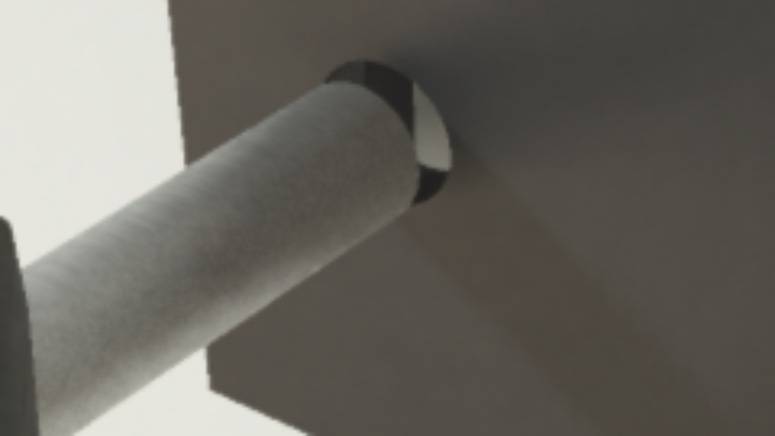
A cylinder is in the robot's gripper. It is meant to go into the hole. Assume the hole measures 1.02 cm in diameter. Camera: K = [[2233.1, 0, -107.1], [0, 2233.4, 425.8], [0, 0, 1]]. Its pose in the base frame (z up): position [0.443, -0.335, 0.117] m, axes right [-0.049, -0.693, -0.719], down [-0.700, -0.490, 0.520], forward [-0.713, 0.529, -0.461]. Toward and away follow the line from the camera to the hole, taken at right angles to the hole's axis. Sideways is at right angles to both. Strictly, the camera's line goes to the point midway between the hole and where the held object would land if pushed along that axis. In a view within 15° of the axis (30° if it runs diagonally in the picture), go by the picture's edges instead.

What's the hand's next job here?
Tilt the cylinder's rear end 3° down in the image and 3° away from the camera, pivoting on its tip. Then slide it straight in.
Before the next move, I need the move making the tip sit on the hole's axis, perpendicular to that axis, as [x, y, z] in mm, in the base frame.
[0.0, 0.0, 0.0]
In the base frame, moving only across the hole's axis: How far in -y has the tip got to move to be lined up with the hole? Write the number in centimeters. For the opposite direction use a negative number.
0.00
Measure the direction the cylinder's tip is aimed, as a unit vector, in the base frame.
[-0.07, -0.01, -1.00]
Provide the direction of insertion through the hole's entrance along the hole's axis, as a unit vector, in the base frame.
[0.00, 0.00, -1.00]
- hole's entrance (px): [383, 133]
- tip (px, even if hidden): [362, 148]
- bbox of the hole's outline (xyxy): [318, 60, 449, 204]
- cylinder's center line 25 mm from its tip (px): [89, 324]
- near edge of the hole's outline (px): [428, 99]
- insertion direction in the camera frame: [0.72, -0.52, 0.46]
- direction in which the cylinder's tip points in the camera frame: [0.73, -0.46, 0.50]
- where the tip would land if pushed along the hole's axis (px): [383, 133]
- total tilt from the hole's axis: 4°
